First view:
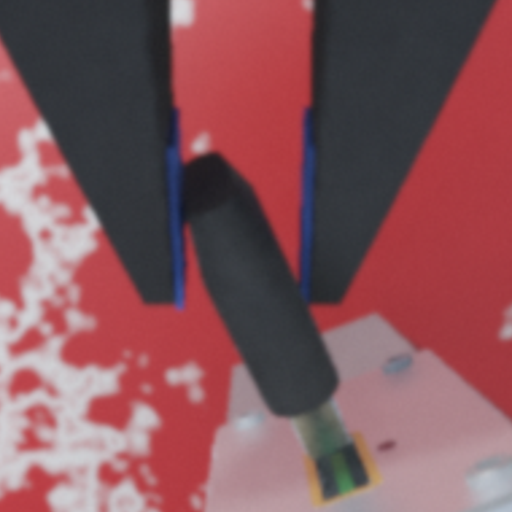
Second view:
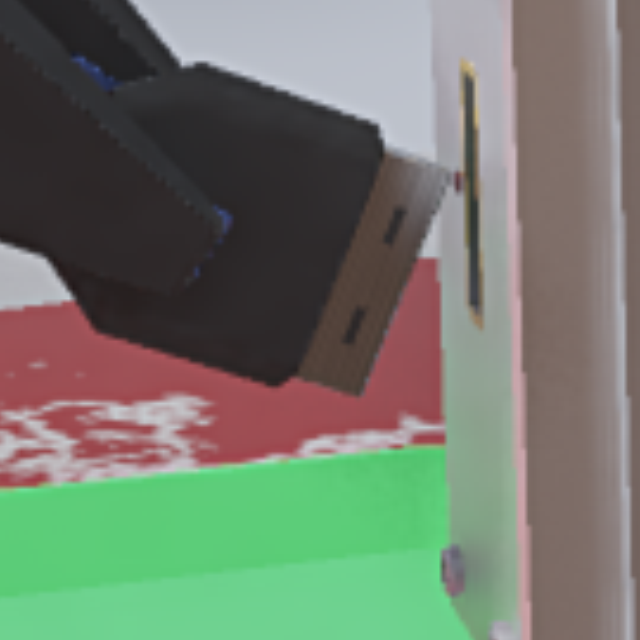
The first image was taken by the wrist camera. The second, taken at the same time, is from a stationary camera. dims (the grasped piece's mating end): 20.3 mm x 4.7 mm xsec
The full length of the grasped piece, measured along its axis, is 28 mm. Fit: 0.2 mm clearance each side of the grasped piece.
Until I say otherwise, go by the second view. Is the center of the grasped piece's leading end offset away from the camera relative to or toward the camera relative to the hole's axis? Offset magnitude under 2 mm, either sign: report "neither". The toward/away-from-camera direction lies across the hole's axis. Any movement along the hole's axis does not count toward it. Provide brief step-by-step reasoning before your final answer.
The second view: leading end at (400,280), hole at (472,194)
The first view: leading end at (311,398), hole at (339,466)
Let g be the gap along the axis, d the offset away from the second view's camera, and s the offset downward in the second view
s ≈ 6.7 mm
In the second view it looks 6.4 mm out along the axis: 0.98 g + 0.18 d = 6.4
In the first view it looks -0.2 mm across the axis (right is positive): 0.98 d - 0.21 s = -0.2
Solving: g = 6.3 mm, d = 1.2 mm
=> neither
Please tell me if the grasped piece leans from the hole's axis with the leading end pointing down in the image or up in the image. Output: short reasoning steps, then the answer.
Leading end at (400,280)
10 mm back along its center line: (290,243)
If it were straight, that would be at (279,291)
The difference has a component of 46.6 px up in the image
At about 12.14 px/mm, that's 46.6 / 12.14 = 3.8 mm
Its tail end leans asin(3.8 / 10) = 22° that way, so its leading end points down in the image
=> Down
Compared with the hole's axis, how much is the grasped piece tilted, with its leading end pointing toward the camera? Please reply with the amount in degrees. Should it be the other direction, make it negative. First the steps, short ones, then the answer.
If it were straight, the grasped piece would be seen about 81° from end-on
It's seen about 72° from end-on
Its tail end leans 81 - 72 = 9° toward the camera, so its leading end points away from the camera
=> -9
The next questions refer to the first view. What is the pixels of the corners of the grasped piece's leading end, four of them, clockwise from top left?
(275,359), (311,343), (353,443), (311,462)
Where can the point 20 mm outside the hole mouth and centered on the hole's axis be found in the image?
(270,286)
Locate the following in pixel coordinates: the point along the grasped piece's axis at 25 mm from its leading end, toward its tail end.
(218,209)
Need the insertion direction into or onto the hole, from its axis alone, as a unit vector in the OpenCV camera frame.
[0.35, 0.94, 0.01]
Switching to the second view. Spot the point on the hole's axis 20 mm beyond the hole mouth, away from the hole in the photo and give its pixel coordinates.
(230,213)
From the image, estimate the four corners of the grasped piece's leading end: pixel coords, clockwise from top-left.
(438,162), (453,173), (362,400), (348,386)
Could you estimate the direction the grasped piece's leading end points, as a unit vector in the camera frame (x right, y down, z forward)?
[0.82, 0.34, 0.46]
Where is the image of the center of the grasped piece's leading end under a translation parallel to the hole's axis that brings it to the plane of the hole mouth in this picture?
(475,273)
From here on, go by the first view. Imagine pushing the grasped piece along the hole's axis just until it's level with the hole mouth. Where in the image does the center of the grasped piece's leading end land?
(331,451)
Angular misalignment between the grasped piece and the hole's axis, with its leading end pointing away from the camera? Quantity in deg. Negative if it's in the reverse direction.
24
